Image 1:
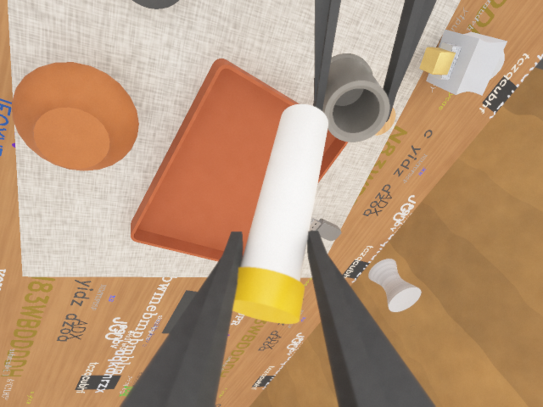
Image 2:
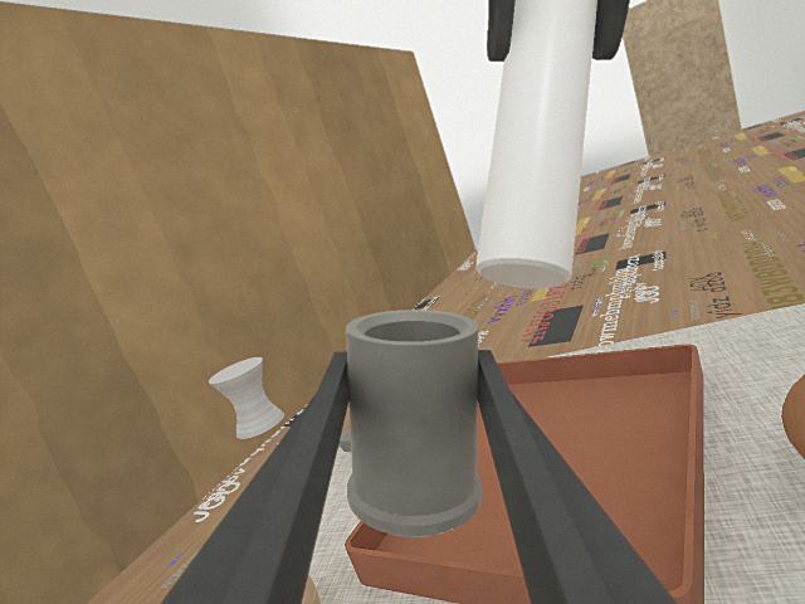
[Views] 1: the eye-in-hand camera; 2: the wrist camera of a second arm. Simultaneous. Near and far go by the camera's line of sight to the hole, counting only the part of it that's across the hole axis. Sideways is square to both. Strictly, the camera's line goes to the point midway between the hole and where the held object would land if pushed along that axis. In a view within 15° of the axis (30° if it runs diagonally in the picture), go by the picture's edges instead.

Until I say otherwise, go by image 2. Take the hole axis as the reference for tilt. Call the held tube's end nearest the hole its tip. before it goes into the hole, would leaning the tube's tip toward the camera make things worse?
yes
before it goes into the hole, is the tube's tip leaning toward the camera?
yes
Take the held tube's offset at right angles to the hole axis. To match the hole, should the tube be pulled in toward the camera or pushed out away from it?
Pulled in
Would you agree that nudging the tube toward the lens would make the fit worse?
No
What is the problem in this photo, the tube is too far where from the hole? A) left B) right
B
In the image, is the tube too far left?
No
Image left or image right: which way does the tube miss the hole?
Image right
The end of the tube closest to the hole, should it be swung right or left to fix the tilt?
It should be swung right.
